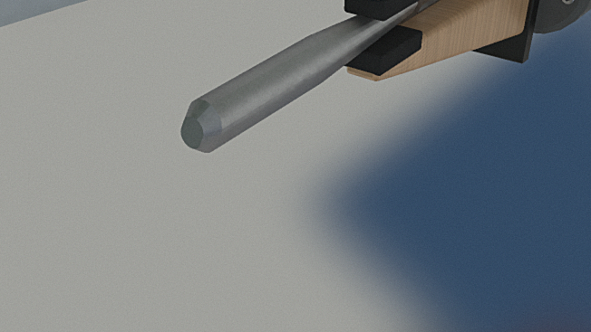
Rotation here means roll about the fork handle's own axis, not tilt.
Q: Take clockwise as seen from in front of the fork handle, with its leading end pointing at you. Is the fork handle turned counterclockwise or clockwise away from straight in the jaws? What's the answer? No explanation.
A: clockwise
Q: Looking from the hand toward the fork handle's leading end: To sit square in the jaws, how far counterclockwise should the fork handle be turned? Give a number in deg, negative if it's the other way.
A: -24.4
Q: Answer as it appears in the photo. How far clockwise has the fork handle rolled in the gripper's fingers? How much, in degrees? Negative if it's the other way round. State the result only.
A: 24.4
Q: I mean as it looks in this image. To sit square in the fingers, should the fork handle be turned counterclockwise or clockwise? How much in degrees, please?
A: 24.4 degrees counterclockwise
